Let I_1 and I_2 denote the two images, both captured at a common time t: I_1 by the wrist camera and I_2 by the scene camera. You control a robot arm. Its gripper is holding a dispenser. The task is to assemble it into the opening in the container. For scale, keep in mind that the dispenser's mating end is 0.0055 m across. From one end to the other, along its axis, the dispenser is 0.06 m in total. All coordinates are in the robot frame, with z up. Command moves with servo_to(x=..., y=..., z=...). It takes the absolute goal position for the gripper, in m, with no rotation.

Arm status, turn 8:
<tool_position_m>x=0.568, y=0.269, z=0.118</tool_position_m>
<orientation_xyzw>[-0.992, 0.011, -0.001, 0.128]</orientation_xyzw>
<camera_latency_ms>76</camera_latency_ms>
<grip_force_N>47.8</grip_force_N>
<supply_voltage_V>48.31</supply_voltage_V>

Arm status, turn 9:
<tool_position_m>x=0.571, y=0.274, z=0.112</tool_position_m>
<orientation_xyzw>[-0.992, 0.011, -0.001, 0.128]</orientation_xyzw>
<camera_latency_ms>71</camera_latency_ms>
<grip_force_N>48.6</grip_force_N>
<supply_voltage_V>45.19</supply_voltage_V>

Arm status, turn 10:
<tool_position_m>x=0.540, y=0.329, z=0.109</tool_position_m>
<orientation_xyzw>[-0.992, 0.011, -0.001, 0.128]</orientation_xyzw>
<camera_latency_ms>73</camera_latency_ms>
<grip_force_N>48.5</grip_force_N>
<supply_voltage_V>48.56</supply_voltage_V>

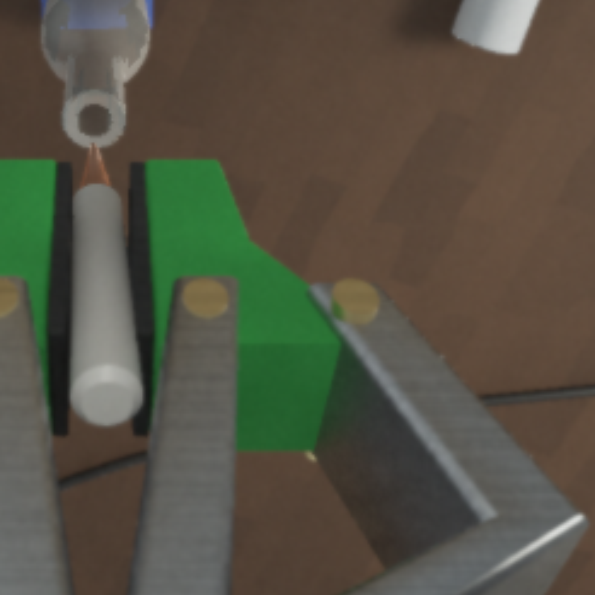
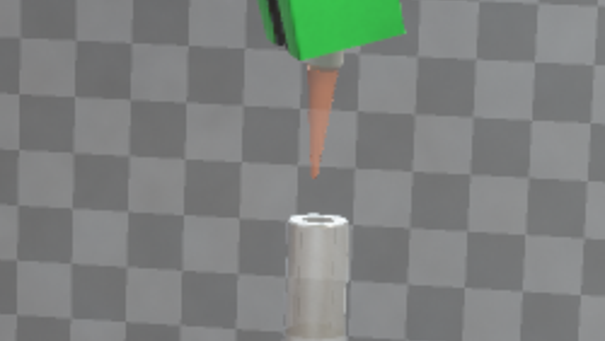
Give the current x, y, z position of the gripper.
x=0.540, y=0.329, z=0.109
